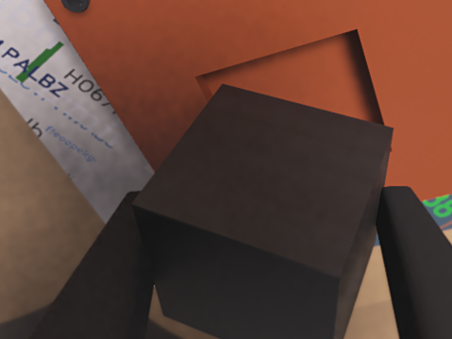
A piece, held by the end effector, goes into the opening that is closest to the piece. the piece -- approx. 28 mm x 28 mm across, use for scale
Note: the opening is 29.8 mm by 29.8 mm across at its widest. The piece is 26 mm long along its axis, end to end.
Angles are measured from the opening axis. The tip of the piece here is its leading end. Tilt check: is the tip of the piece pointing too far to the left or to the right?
right
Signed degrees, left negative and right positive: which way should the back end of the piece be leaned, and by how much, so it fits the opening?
+24°
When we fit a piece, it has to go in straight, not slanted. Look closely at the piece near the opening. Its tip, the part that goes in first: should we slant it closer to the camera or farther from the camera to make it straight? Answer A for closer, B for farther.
B
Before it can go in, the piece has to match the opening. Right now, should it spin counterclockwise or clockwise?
counterclockwise
